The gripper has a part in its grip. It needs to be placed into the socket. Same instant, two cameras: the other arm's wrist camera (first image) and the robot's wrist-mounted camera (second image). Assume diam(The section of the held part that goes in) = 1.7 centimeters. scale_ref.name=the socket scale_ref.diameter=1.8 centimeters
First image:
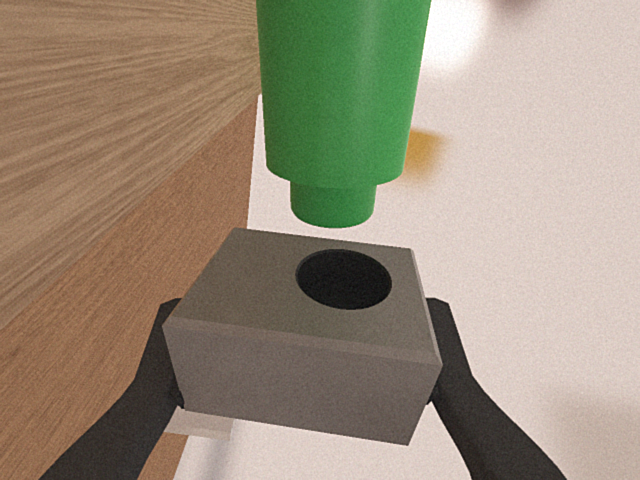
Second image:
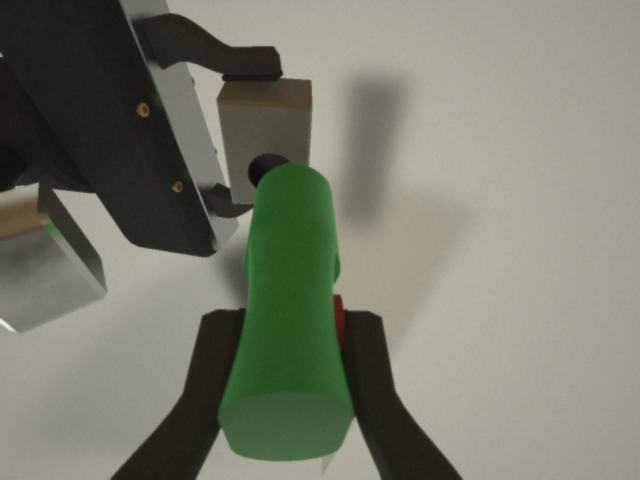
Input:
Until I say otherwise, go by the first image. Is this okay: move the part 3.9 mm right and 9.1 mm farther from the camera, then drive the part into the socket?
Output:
Not yet. That move goes the wrong way. Tilt the part's back end 3° right, pivoting on its leading end. Move the part 3.9 mm right and 9.1 mm closer to the camera. Then guide it straight in.
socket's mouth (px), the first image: (343, 275)
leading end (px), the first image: (331, 209)
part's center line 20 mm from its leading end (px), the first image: (337, 104)
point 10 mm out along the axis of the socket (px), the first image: (349, 231)
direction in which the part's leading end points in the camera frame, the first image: [-0.03, 0.85, 0.52]
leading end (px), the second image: (295, 181)
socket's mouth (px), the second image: (272, 175)
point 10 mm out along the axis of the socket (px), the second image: (270, 190)
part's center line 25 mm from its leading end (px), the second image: (293, 226)
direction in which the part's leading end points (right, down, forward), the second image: [-0.04, -0.68, 0.73]
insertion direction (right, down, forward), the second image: [-0.03, -0.71, 0.70]
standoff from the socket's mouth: 9.5 mm
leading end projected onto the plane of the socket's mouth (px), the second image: (295, 167)
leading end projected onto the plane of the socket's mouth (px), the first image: (328, 248)
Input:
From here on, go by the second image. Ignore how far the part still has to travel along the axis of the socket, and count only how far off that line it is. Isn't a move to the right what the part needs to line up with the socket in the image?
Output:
No
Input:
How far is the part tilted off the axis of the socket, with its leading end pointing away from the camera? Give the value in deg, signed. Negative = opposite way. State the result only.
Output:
3
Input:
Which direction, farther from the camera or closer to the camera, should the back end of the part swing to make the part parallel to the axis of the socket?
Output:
farther
